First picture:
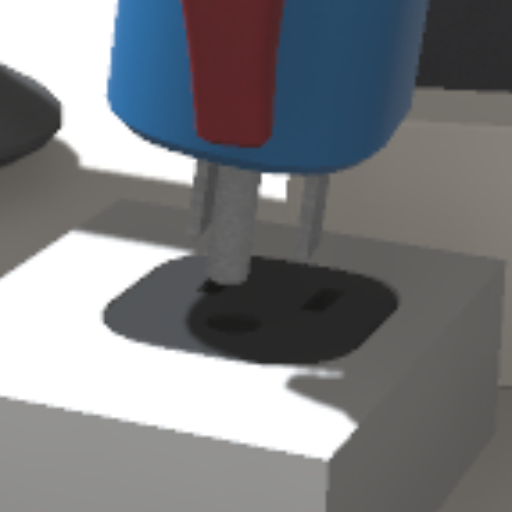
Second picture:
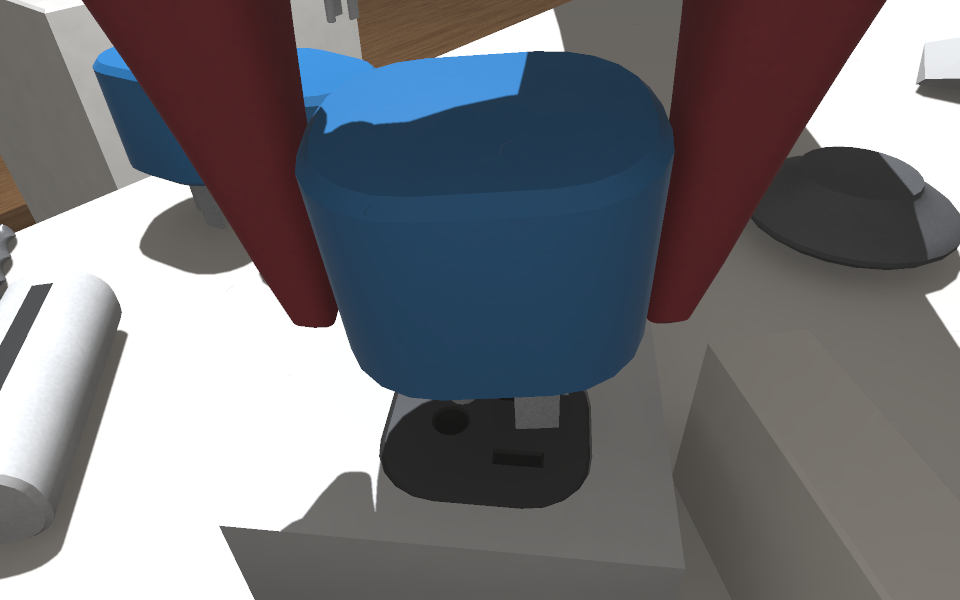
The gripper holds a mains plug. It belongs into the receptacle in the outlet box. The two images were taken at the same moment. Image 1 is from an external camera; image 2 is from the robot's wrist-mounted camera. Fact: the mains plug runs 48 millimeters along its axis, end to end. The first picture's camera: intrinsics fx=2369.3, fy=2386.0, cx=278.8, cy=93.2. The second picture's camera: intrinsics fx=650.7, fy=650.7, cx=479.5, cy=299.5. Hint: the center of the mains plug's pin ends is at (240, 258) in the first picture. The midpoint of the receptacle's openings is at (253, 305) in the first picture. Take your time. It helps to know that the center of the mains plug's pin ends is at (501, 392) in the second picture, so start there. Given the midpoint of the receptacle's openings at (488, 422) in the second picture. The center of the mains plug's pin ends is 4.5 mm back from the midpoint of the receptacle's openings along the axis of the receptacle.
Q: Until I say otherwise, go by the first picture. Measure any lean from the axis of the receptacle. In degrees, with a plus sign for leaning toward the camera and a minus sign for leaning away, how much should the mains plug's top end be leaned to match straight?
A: -4°
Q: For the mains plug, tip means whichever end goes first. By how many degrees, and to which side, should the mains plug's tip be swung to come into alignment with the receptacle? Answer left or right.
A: 6 degrees, right
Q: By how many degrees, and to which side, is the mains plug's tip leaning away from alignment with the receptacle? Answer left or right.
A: 6 degrees, left
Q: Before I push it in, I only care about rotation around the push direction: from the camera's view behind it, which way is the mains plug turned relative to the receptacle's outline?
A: Counterclockwise
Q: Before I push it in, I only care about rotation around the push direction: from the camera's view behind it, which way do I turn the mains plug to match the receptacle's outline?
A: Clockwise
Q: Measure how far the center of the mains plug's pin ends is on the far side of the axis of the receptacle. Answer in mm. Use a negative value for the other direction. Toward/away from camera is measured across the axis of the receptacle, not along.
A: +2.6
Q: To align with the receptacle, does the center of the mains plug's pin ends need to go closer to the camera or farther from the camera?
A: Closer
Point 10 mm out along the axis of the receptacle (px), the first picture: (256, 220)
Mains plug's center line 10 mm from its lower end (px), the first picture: (252, 176)
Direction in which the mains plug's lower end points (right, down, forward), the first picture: [-0.13, 0.93, 0.34]
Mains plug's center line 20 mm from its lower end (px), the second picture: (494, 301)
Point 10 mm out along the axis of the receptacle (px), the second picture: (487, 377)
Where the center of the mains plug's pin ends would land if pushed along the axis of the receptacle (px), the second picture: (501, 411)
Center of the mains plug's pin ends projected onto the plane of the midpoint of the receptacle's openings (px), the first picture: (239, 296)
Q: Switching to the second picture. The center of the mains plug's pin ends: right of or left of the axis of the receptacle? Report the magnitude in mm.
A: 2.1 mm right
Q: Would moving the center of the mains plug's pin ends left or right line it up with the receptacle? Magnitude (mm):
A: 2.1 mm left
